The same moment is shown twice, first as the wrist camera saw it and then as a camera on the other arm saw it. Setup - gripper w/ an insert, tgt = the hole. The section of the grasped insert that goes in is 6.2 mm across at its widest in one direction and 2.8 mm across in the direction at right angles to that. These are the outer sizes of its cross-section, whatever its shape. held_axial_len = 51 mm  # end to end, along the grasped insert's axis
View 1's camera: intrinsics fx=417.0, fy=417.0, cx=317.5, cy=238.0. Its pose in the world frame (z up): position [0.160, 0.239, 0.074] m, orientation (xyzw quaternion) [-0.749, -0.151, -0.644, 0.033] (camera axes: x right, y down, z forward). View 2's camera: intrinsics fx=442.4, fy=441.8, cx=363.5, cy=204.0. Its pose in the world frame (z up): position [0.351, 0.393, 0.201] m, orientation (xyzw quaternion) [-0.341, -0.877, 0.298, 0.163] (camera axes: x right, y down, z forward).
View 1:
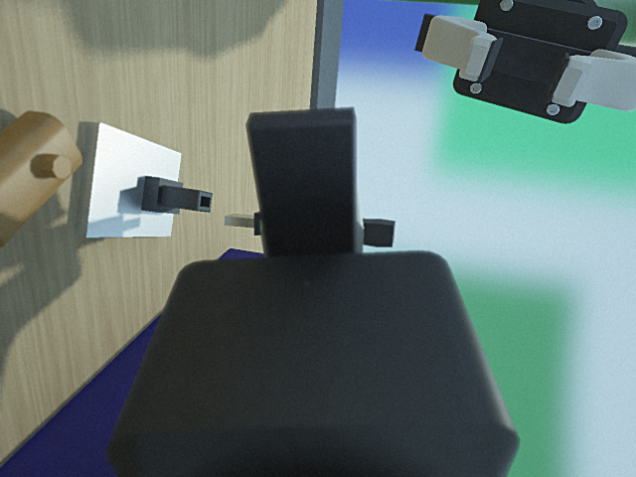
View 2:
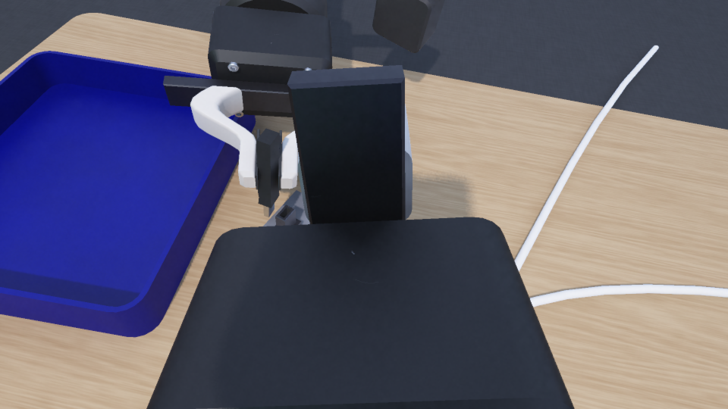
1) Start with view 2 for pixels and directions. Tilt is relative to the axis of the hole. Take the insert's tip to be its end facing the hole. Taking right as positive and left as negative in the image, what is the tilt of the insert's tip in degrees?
-4°
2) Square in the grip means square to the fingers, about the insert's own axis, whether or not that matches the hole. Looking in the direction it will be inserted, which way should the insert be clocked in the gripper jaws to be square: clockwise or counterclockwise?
Counterclockwise
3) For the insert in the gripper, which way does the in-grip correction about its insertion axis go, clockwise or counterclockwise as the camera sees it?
counterclockwise
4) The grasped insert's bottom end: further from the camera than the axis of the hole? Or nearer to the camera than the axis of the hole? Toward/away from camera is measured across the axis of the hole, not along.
nearer
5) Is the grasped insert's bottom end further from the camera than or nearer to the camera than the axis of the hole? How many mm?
3 mm nearer
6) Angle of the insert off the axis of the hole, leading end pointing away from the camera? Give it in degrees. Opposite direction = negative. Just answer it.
0
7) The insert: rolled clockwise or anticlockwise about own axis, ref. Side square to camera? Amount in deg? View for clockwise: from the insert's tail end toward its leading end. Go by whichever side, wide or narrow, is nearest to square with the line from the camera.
27° clockwise
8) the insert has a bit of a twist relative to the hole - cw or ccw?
ccw
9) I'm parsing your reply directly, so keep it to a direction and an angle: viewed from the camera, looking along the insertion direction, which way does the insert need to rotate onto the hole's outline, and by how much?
clockwise 11°
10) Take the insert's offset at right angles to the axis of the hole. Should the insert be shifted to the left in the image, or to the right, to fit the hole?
It should be shifted to the right.
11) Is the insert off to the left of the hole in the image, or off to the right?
It's off to the left.
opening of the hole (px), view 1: (205, 201)
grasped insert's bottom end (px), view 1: (228, 219)
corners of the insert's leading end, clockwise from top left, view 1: (223, 216), (232, 213), (232, 222), (223, 225)
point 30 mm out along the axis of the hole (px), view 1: (304, 215)
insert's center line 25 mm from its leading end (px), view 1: (306, 226)
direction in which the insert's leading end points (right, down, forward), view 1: [-0.97, -0.09, 0.21]
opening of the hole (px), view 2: (285, 212)
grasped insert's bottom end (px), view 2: (269, 212)
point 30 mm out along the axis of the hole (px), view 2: (281, 172)
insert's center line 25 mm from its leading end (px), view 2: (268, 178)
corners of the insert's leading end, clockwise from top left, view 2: (269, 207), (274, 209), (269, 217), (263, 216)
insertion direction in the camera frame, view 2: [-0.08, 0.63, 0.77]
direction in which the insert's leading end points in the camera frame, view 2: [-0.15, 0.64, 0.75]
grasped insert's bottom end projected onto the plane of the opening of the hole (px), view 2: (270, 218)
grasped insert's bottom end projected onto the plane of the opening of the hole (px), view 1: (213, 217)
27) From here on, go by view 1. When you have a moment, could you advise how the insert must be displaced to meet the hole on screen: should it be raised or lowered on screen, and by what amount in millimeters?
Raised, 4 mm
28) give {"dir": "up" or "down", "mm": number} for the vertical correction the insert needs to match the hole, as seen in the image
{"dir": "up", "mm": 4}
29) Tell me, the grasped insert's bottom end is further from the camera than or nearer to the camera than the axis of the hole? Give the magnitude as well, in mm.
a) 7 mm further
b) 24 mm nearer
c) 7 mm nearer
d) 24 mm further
a
